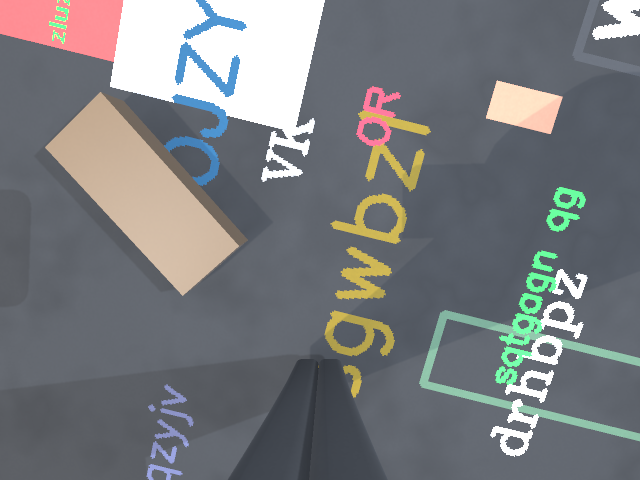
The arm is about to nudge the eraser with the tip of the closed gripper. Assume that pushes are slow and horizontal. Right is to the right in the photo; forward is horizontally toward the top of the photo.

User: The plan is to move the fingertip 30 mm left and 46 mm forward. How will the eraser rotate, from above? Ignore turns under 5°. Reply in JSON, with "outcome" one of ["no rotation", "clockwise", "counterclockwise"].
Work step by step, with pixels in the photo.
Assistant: The push goes from [319, 376] to [214, 220].
In the photo, it goes mostly up.
The center of mass is at [152, 196].
The push's line passes right of the center of mass.
Pushing up, right of the center of mass, turns it counterclockwise.
Answer: {"outcome": "counterclockwise"}

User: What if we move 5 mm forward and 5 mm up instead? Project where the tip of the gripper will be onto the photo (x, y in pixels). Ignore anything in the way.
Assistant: [318, 368]

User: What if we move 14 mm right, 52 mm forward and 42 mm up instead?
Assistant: [391, 208]
